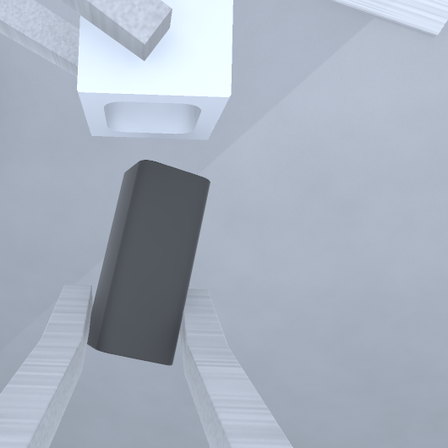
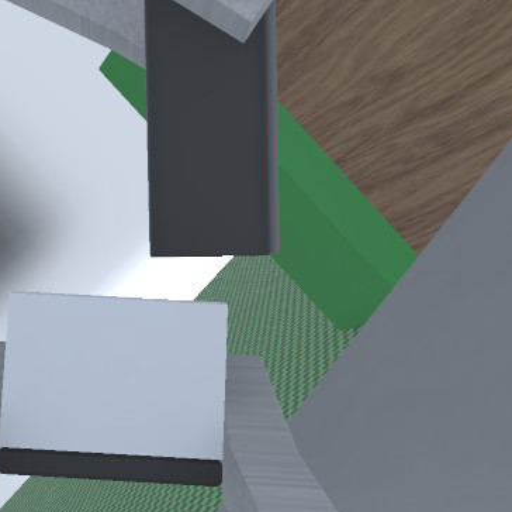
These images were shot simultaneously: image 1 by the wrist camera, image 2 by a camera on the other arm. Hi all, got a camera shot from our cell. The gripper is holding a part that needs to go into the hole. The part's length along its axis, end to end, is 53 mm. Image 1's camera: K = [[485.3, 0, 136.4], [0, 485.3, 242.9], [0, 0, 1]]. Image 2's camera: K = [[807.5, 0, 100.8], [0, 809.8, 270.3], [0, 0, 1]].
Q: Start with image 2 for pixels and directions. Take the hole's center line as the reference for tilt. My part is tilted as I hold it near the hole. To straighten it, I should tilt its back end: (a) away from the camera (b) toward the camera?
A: a

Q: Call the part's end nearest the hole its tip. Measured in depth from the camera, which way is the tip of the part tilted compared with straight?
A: Away from the camera

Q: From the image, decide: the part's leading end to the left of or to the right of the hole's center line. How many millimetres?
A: right, 17.8 mm

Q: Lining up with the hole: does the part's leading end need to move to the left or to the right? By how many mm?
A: left, 17.8 mm

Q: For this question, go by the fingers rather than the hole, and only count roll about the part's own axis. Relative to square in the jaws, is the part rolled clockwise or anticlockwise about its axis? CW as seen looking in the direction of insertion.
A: clockwise

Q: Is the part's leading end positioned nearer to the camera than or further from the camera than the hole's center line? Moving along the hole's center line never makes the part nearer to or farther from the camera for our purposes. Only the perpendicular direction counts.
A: further

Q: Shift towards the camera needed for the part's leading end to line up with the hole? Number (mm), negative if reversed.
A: 6.3

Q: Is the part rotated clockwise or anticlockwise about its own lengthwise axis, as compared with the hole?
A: clockwise

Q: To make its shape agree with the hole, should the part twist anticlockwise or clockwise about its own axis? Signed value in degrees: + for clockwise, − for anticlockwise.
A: -17

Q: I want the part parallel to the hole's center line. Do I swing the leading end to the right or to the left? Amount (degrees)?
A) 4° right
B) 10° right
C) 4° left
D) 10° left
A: C

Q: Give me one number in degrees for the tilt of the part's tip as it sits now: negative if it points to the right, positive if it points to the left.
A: -4°
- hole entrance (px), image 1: (151, 119)
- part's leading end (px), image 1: (165, 177)
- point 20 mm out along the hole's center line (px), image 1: (149, 194)
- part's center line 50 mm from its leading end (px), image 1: (128, 344)
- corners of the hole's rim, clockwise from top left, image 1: (102, 100), (203, 104), (192, 134), (108, 131)
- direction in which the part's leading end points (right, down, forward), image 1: [0.22, -0.96, 0.15]
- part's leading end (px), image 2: (216, 254)
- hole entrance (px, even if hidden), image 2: (117, 307)
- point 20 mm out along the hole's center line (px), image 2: (123, 199)
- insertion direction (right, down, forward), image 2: [-0.06, 0.99, -0.14]
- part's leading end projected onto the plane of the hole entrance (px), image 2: (214, 315)
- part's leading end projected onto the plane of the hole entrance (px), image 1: (167, 139)

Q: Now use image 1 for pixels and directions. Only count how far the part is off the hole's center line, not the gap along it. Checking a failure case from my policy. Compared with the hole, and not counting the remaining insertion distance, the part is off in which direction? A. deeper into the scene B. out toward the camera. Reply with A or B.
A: A
